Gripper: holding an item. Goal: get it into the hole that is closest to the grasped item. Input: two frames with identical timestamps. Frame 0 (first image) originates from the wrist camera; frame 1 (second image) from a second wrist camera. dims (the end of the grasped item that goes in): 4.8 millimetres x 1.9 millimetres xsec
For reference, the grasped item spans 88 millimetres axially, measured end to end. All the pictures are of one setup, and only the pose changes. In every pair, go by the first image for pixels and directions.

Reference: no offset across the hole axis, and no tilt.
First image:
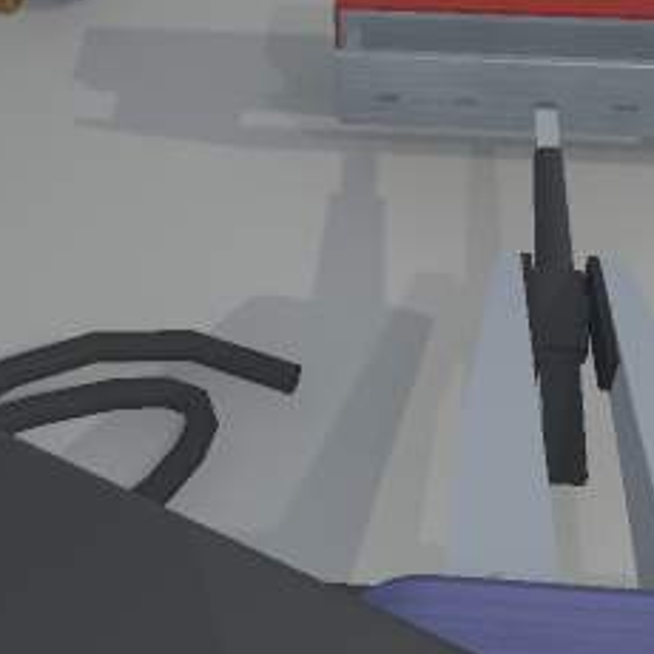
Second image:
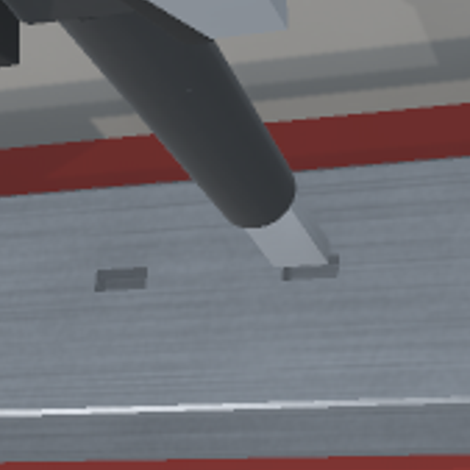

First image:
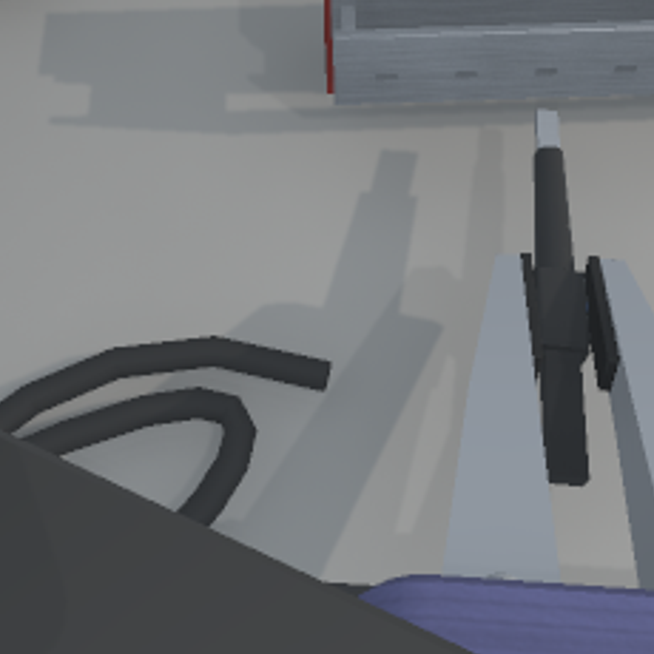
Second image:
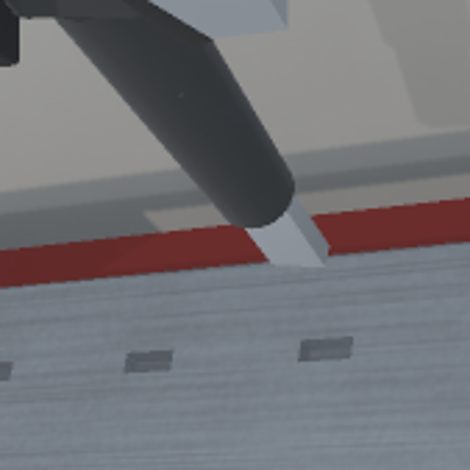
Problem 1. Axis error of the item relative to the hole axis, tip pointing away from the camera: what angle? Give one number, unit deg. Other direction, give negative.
7
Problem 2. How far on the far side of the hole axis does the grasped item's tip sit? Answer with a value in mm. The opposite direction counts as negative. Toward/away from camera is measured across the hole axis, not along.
5.1
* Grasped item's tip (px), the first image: [545, 112]
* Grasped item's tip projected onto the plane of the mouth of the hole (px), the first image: [541, 87]
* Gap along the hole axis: 7.4 mm

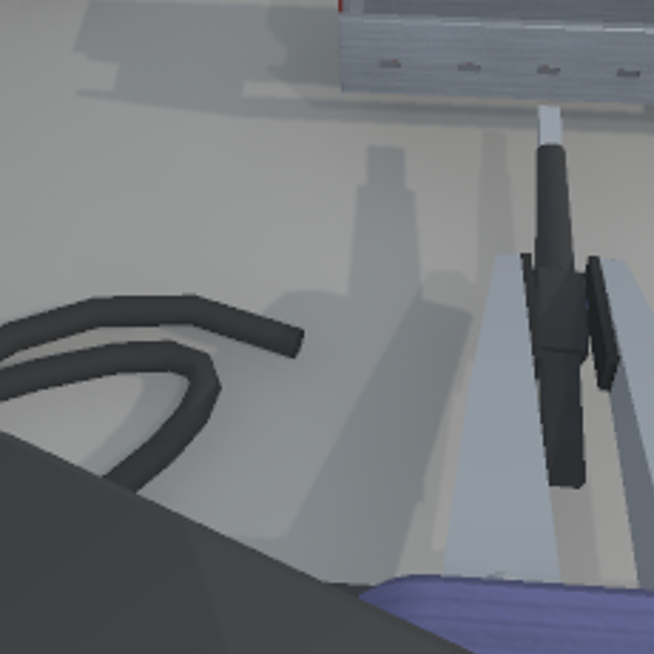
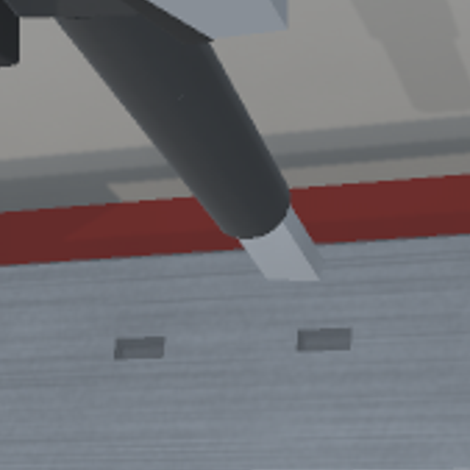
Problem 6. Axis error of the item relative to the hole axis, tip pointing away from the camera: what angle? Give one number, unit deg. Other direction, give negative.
-2
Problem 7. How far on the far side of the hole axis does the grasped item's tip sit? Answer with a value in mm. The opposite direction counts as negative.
3.0
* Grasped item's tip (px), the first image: [548, 108]
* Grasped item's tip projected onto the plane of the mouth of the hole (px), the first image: [546, 80]
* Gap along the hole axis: 8.8 mm
